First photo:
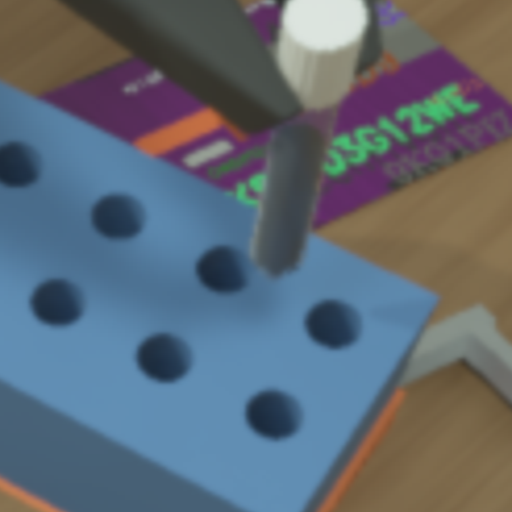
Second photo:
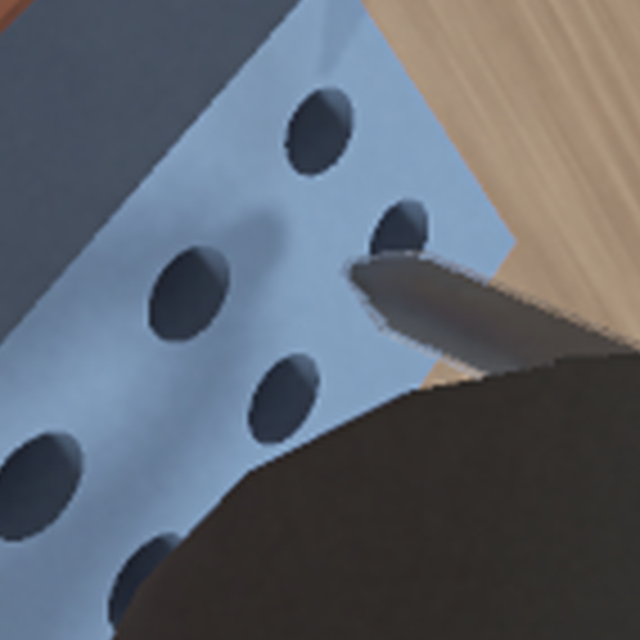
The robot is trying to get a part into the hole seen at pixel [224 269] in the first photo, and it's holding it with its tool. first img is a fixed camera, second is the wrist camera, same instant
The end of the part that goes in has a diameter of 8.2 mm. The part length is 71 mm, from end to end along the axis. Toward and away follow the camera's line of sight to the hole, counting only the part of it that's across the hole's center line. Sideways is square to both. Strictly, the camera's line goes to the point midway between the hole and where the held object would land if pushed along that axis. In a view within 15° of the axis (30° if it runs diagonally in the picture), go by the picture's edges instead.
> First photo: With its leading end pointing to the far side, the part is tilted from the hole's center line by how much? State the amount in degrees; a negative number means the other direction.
+4
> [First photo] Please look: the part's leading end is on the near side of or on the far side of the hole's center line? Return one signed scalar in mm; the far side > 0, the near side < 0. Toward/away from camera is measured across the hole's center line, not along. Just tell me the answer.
-5.7
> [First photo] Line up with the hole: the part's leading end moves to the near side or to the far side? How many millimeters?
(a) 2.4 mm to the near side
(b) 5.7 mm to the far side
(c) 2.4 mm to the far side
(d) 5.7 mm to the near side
b
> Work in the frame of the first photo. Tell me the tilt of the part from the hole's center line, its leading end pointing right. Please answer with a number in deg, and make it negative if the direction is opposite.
+4
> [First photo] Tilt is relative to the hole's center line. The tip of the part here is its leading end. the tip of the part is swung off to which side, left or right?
right
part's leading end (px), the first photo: [273, 275]
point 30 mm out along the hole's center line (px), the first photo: [257, 165]
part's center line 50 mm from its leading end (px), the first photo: [307, 102]
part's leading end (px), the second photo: [349, 267]
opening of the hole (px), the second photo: [189, 293]
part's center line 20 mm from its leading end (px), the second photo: [512, 340]
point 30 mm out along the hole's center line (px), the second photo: [432, 381]
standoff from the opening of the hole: 10.9 mm
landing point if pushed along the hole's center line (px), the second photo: [268, 240]
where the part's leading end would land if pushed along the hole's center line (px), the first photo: [261, 310]
